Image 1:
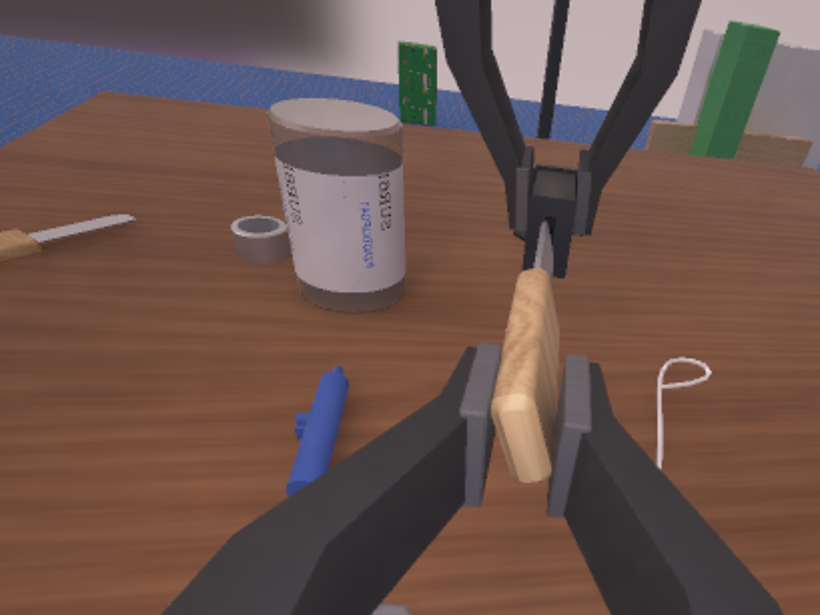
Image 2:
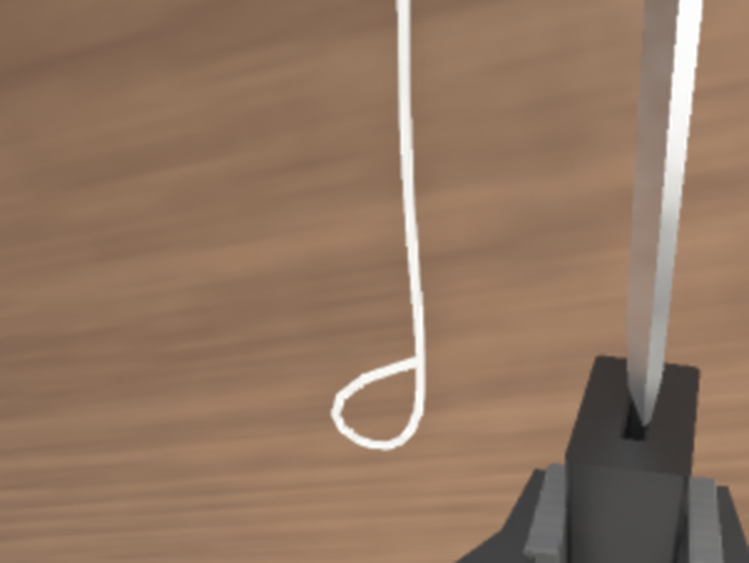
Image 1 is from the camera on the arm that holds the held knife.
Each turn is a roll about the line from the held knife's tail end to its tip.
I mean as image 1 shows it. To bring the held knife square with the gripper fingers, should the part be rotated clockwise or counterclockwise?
Clockwise
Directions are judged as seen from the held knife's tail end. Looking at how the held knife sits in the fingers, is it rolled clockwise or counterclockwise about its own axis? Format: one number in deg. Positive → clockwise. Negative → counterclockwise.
-18
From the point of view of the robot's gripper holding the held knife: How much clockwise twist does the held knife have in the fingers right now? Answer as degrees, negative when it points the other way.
-18
